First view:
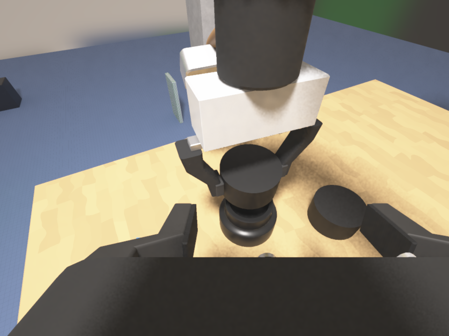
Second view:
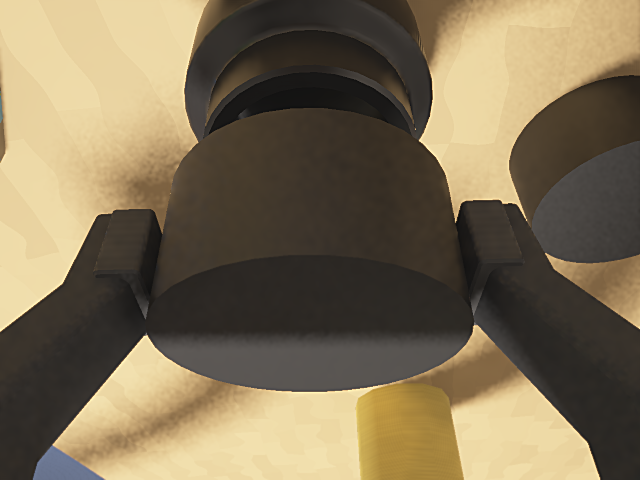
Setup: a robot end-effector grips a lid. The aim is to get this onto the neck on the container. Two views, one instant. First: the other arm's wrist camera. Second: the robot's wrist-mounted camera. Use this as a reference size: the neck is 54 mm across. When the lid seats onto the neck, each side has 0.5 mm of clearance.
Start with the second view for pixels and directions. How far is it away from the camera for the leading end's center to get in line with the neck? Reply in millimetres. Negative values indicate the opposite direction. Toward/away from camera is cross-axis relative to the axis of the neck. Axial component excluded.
6.0
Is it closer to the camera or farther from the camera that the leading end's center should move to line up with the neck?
farther
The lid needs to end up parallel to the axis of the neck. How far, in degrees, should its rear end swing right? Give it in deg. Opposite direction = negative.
1
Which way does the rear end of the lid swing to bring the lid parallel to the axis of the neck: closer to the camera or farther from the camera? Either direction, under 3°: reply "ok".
closer
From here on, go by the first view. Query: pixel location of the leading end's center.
(248, 184)
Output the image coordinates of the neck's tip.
(249, 200)
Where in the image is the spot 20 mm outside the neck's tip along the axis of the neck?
(250, 189)
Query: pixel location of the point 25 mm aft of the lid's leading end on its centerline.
(250, 169)
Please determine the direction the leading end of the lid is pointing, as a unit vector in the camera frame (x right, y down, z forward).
[0.00, 0.62, 0.79]
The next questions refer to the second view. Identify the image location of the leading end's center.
(310, 211)
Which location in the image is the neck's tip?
(310, 162)
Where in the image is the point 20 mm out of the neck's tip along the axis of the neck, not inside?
(311, 222)
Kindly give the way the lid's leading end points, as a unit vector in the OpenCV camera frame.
[-0.01, -0.83, 0.56]
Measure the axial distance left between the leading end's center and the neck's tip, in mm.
22.2 mm
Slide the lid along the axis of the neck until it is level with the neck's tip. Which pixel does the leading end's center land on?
(309, 144)
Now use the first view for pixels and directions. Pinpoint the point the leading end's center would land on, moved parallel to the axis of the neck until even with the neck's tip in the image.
(246, 196)
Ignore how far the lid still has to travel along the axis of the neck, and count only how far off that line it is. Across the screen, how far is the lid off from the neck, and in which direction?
3.2 mm to the left
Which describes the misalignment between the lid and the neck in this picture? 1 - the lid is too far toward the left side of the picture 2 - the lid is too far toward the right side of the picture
1
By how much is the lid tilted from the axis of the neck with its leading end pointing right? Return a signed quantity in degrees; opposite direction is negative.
-2
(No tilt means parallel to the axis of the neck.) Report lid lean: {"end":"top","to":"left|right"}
{"end":"top","to":"right"}
